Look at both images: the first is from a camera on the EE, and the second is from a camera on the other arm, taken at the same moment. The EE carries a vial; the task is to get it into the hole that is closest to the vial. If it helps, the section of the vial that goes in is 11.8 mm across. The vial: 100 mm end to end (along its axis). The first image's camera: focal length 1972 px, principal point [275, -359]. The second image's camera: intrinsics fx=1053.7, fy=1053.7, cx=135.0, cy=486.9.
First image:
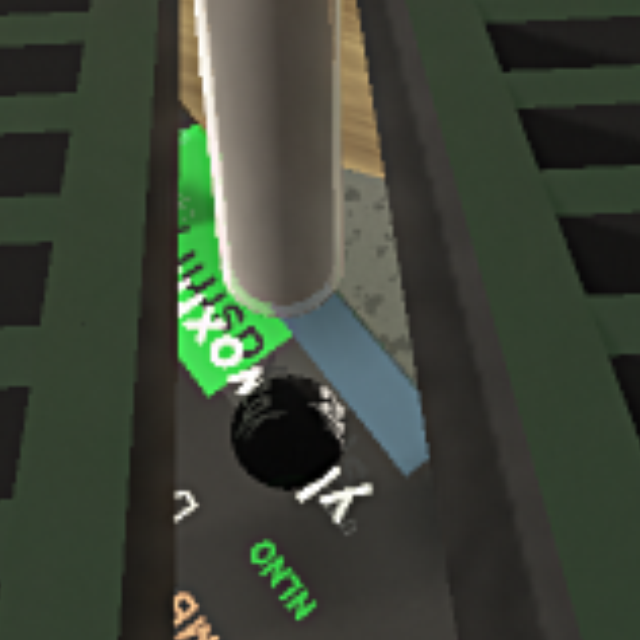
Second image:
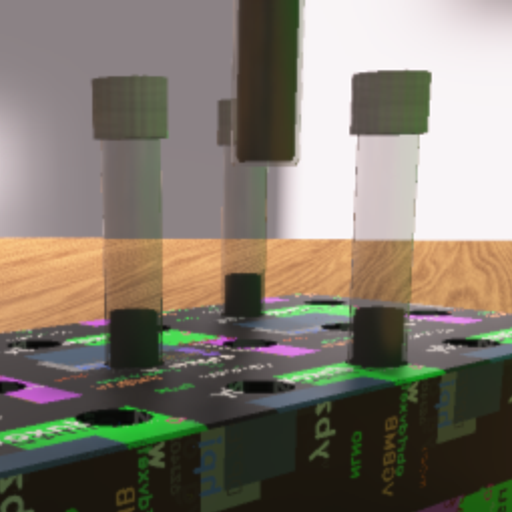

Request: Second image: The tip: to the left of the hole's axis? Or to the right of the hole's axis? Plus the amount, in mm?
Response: right, 0.1 mm
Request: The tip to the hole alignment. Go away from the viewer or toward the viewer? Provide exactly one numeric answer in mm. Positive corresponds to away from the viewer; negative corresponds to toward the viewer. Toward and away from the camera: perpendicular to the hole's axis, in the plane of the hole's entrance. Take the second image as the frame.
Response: 0.3
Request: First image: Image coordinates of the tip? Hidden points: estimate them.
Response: [282, 264]
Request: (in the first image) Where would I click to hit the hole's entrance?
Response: [288, 431]
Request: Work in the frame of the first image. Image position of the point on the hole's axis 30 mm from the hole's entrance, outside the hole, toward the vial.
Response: [281, 307]
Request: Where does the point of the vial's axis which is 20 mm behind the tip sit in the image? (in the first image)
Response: [276, 158]
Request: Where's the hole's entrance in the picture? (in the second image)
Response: [260, 386]
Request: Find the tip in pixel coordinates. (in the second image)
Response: [265, 166]
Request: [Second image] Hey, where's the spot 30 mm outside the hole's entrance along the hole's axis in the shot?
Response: [263, 219]
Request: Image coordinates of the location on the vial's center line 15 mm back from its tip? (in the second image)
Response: [267, 74]
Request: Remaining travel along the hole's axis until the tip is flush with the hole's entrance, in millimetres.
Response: 38.9 mm
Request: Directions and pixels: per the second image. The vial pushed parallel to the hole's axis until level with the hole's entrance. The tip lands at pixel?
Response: [260, 387]
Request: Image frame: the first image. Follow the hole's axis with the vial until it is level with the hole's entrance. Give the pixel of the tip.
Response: [291, 431]
